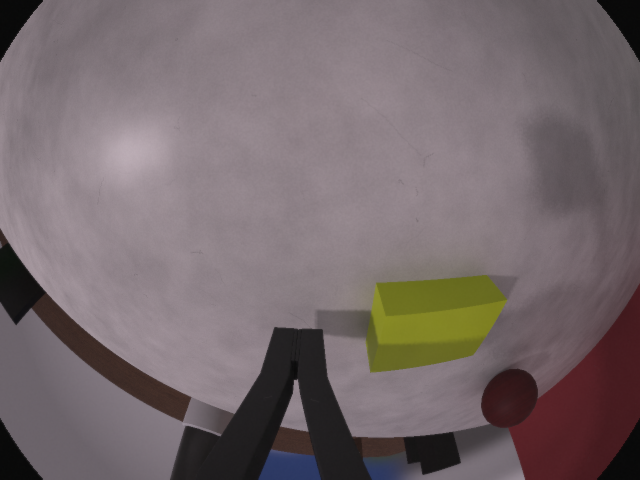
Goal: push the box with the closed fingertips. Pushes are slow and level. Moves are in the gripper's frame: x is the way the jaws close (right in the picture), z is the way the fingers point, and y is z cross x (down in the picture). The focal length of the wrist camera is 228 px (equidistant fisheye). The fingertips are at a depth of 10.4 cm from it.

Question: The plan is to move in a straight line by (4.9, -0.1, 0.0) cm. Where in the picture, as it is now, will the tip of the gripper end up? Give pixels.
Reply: (396, 337)

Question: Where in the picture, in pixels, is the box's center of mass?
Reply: (433, 325)

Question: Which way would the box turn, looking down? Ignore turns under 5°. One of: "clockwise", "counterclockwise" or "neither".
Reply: neither
